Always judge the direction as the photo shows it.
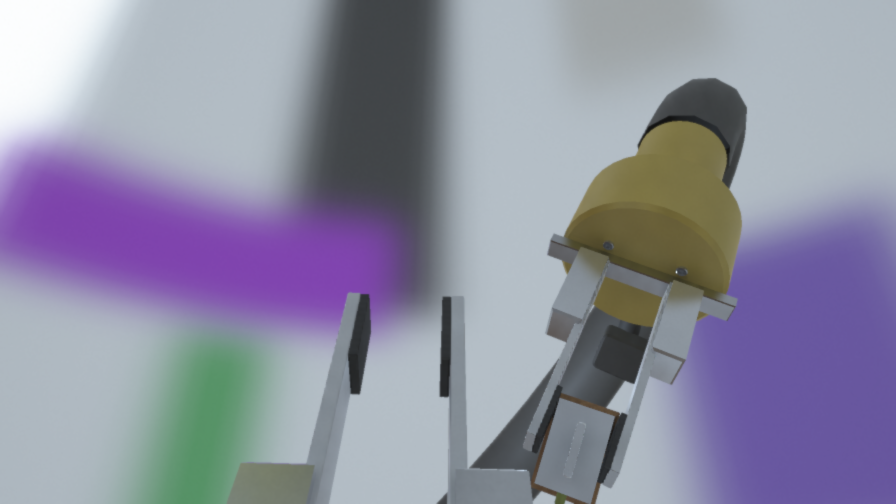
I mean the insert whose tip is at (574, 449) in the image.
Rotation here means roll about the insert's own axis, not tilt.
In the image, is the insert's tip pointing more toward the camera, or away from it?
toward

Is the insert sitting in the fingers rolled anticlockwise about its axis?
yes
